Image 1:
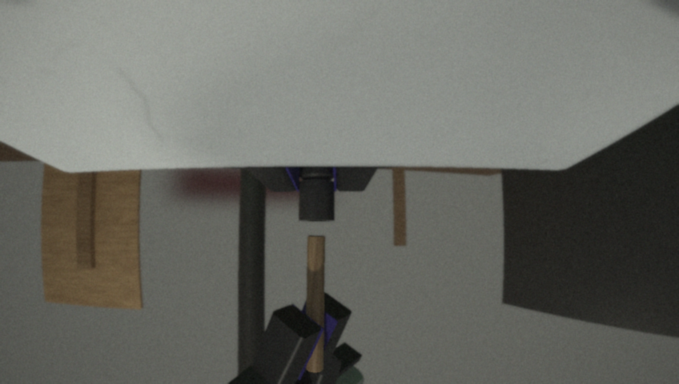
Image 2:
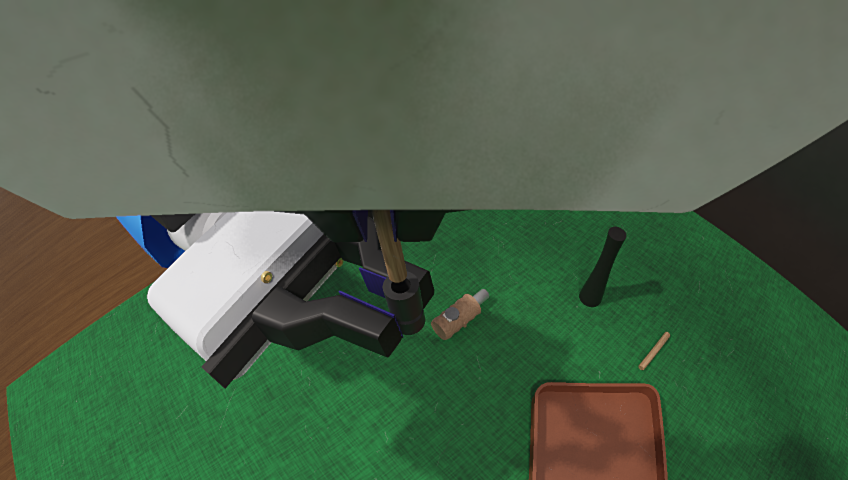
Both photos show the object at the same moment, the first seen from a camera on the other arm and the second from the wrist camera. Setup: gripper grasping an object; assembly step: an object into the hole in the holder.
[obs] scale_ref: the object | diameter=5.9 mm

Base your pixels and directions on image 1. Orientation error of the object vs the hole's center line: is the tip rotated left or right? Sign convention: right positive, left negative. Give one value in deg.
1

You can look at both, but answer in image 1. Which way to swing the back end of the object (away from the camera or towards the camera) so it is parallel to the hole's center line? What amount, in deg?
towards, 1°

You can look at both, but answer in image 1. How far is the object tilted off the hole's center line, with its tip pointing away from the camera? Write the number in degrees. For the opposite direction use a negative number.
-1
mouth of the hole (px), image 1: (316, 220)
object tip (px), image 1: (316, 235)
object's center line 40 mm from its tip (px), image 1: (314, 351)
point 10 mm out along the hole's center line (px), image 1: (316, 250)
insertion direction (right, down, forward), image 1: [0.00, -0.99, 0.13]
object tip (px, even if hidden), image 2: (398, 275)
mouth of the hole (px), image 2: (400, 285)
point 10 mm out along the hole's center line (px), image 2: (396, 265)
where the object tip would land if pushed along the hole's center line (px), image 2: (400, 285)
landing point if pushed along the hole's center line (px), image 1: (316, 220)

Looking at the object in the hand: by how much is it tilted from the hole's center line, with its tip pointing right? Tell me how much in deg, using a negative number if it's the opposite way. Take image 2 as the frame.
0
